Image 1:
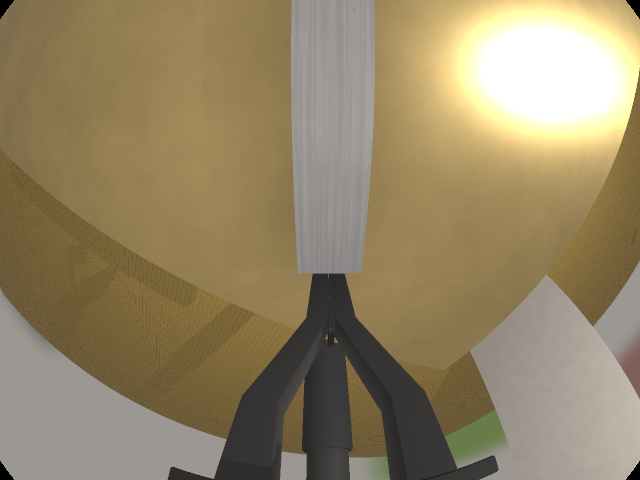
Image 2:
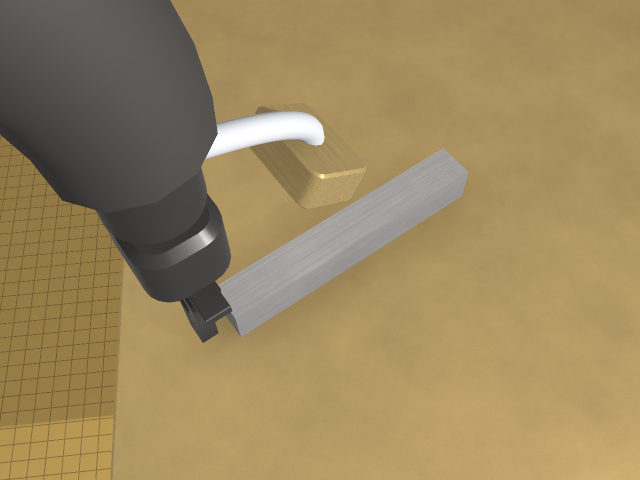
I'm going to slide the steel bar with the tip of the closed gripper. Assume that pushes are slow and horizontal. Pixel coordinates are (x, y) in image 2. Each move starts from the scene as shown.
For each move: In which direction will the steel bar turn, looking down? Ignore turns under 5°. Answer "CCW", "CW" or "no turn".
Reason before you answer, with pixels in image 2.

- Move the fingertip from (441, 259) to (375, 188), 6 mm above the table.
Center of mass: (346, 238)
Looking along the push, its line passes 45 mm right of the center of mass.
Pushing on the right turns it counterclockwise.
Answer: CCW

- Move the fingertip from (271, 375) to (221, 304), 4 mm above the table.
Center of mass: (346, 238)
Looking along the push, its line passes 92 mm left of the center of mass.
Pushing on the left turns it clockwise.
Answer: CW

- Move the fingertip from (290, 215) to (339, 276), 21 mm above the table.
Center of mass: (346, 238)
Looking along the push, its line passes 23 mm right of the center of mass.
Pushing on the right turns it counterclockwise.
Answer: CCW
